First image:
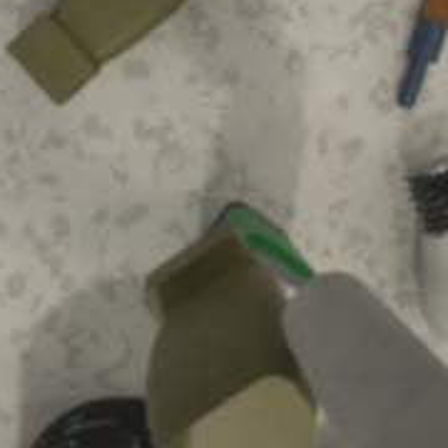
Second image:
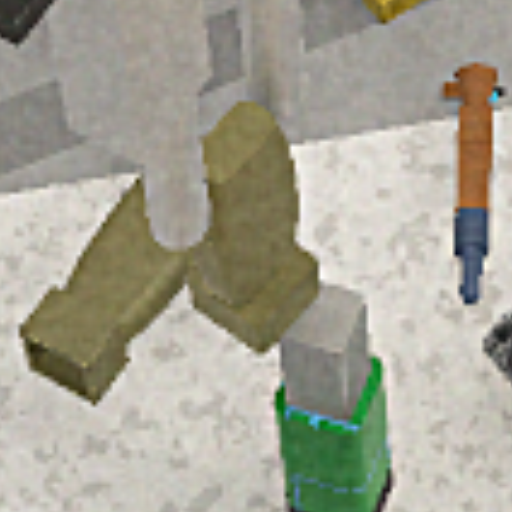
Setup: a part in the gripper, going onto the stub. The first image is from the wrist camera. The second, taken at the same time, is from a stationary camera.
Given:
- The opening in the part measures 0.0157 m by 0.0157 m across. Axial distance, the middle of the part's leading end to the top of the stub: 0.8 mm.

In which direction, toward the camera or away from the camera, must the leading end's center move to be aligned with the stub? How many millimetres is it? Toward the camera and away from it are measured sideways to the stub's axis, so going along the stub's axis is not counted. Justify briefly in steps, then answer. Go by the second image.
The second image: leading end at x=256, y=297, stub at x=320, y=314
The first image: leading end at x=216, y=290, stub at x=278, y=327
Let g be the gap along the axis, d the offset away from the second image's camera, and s the offset to the right in the second image
s ≈ -12.6 mm
In the second image it looks 4.8 mm out along the axis: 0.48 g + 0.88 d + 0.02 s = 4.8
In the first image it looks -10.7 mm out along the axis: 0.27 g - 0.8 d + 0.53 s = -10.7
Solving: g = 0.8 mm, d = 5.3 mm
Answer: Toward, 5.3 mm

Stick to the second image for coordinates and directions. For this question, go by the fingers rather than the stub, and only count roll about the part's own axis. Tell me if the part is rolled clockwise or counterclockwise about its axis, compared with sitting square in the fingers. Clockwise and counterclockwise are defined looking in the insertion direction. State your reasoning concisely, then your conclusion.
Across its leading end, its midline runs from x=225, y=331 to x=287, y=263
Square in the fingers, that would run from x=230, y=334 to x=282, y=260
So it's rolled about 7° clockwise
Answer: Clockwise

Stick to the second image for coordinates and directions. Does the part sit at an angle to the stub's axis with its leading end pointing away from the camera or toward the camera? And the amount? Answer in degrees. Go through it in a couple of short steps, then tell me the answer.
If it were straight, the part would be seen about 29° from end-on
It's seen about 26° from end-on
Its tail end leans 29 - 26 = 3° toward the camera, so its leading end points away from the camera
Answer: Away, 3°

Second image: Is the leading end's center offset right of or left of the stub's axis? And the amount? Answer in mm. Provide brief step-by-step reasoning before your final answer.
Leading end at x=256, y=297, stub at x=320, y=314
Gap along the axis ≈ 0.8 mm
Pushed straight on, it lands at x=256, y=299
Its miss has a component of 61.8 px left
Scale that way ≈ 4.9 px/mm
Offset = 61.8 / 4.9 = 12.6 mm
Answer: Left, 12.6 mm

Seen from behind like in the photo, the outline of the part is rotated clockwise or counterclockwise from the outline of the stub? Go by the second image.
clockwise

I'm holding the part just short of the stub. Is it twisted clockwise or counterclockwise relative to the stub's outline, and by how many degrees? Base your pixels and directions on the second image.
Clockwise, 19 degrees.
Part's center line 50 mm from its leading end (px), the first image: x=231, y=389
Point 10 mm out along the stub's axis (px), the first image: x=285, y=341
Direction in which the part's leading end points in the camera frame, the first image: [0.03, -0.17, 0.98]
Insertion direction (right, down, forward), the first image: [0.01, -0.12, 0.99]
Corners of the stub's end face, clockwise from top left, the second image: x=299, y=274, x=367, y=294, x=342, y=354, x=274, y=334
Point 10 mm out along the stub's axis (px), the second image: x=318, y=290
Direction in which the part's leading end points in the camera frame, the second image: [0.02, 0.46, 0.89]
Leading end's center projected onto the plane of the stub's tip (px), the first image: x=215, y=289

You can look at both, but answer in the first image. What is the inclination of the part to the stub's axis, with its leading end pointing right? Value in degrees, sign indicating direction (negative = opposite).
1

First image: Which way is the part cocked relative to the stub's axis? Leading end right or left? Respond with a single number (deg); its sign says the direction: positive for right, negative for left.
1
